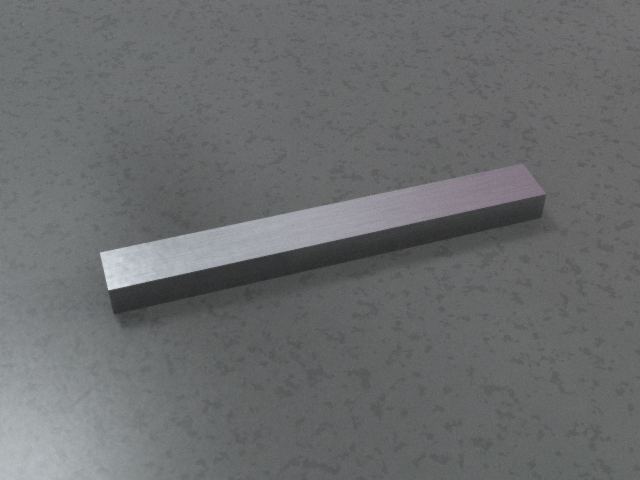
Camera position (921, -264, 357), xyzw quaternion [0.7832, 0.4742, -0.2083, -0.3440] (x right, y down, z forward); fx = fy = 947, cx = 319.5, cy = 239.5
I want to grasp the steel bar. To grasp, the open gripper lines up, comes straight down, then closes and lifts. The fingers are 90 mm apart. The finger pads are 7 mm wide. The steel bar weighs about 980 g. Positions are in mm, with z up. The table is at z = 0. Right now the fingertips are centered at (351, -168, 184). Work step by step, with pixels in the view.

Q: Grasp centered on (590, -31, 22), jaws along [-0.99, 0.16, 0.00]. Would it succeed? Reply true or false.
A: Open fingertips: (387, 148) and (450, 248)
Their height above the table: 22 mm
Way in: clear.
Between the pads: nothing. They close 4 mm short of it.
Answer: false
